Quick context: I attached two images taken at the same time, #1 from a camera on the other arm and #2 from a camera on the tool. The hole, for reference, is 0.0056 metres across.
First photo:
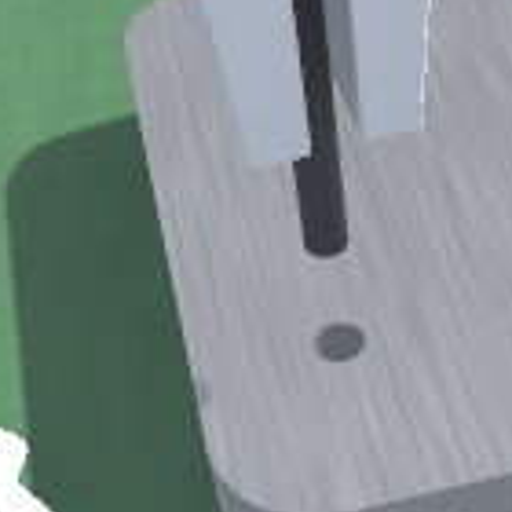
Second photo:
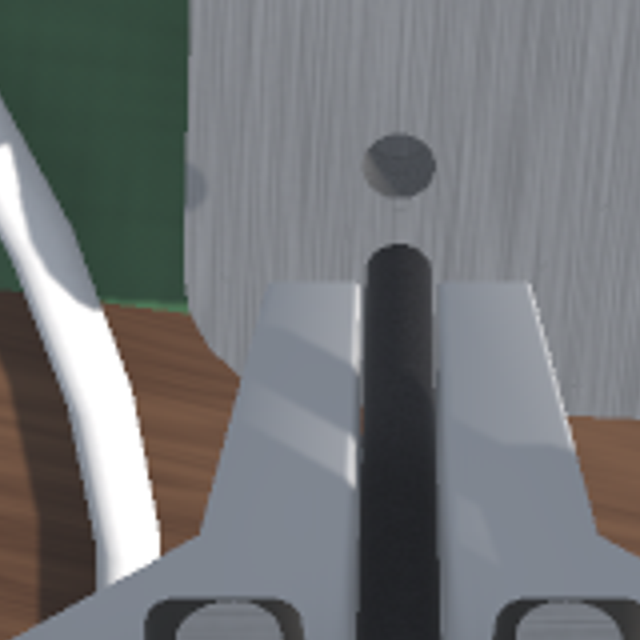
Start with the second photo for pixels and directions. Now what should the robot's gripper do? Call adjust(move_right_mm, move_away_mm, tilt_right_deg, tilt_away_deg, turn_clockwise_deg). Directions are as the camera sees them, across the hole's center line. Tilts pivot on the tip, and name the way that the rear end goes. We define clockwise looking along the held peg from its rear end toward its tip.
adjust(0.0, 0.3, 0, 0, 0)
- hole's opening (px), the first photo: (339, 342)
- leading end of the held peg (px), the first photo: (326, 241)
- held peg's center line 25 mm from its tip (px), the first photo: (301, 40)
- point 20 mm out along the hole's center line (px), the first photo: (322, 206)
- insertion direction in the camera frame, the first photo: [0.08, 0.71, 0.70]
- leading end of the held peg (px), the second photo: (398, 272)
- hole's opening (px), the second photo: (399, 166)
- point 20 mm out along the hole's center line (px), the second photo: (398, 319)
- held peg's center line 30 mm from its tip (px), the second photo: (398, 574)
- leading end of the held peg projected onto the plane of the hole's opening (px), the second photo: (398, 163)
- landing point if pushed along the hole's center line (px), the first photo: (338, 340)
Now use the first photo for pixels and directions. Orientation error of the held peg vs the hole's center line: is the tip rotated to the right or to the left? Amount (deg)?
0°
